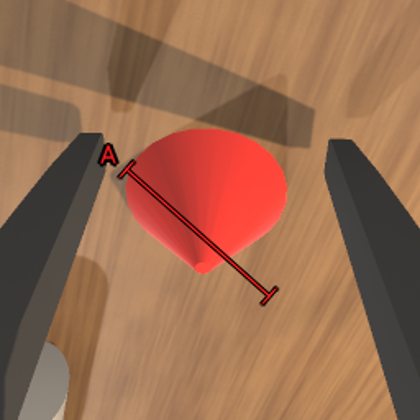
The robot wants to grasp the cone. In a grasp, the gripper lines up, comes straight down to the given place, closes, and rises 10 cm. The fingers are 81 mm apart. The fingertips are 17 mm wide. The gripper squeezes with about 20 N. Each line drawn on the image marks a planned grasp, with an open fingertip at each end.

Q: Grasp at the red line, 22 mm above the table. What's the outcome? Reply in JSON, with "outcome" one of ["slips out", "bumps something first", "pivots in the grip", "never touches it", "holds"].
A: {"outcome": "slips out"}
